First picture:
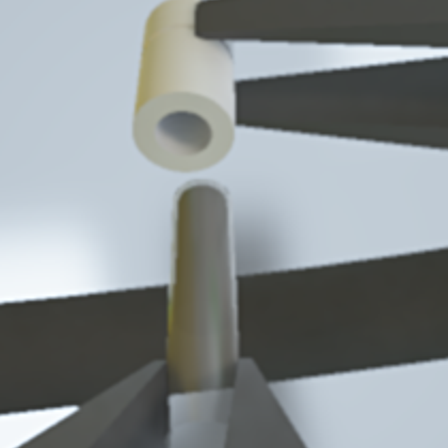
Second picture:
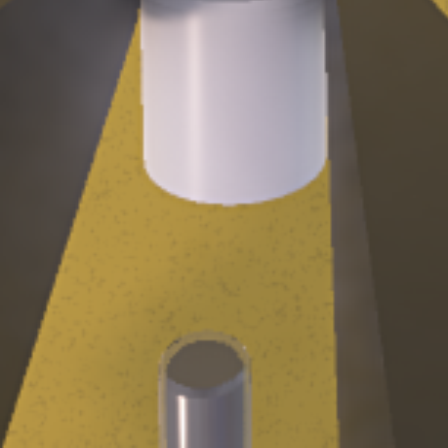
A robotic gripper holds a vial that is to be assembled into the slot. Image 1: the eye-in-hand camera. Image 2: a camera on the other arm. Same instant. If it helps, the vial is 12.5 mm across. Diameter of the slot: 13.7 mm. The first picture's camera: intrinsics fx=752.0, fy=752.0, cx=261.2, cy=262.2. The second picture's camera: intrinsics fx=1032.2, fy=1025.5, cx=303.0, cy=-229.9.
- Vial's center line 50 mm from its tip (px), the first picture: [203, 406]
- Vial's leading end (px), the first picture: [202, 198]
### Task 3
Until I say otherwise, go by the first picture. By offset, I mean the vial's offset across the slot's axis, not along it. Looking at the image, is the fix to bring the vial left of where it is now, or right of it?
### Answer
The fix is to bring it left.
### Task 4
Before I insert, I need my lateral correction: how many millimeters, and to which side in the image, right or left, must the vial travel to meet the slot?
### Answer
4.7 mm, left
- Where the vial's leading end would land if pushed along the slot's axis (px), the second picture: [201, 174]
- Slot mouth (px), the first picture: [183, 134]
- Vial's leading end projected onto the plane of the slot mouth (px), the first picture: [204, 119]
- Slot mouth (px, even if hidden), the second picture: [235, 153]
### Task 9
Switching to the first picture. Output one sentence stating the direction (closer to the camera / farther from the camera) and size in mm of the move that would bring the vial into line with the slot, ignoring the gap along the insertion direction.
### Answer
Move it 4.7 mm farther from the camera.
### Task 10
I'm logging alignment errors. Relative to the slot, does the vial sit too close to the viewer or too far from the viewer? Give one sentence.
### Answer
It sits too close to the viewer.
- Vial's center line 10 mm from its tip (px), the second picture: [205, 425]
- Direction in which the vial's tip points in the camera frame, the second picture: [0.00, -0.99, -0.13]
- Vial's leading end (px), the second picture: [204, 358]
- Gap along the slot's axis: 26.6 mm
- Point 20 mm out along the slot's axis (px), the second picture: [237, 288]
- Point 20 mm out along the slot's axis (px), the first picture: [180, 192]
